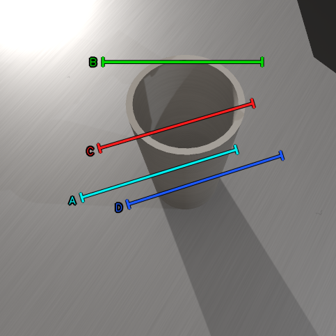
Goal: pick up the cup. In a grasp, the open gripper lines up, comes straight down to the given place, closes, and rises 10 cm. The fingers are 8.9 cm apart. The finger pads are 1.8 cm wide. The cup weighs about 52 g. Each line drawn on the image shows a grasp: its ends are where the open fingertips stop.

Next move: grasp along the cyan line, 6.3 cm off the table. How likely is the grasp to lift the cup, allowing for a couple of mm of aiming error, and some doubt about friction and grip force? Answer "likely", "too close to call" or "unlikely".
unlikely
